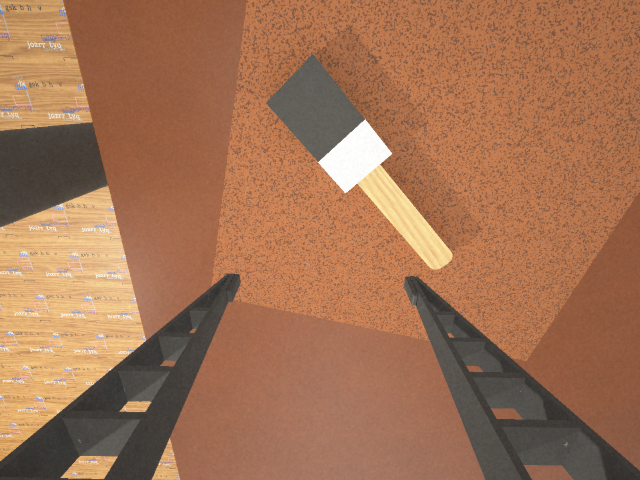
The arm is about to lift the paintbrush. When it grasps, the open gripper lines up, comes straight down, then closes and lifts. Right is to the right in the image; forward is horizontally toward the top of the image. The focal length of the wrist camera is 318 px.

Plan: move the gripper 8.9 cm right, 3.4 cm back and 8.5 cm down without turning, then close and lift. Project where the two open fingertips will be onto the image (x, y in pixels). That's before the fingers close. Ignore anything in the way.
(398, 259) and (496, 261)

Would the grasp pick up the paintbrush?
No.

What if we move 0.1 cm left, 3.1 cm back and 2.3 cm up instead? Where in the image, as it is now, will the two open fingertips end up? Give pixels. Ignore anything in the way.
(232, 375) and (406, 378)

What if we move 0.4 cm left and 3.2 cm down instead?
(248, 246) and (383, 248)
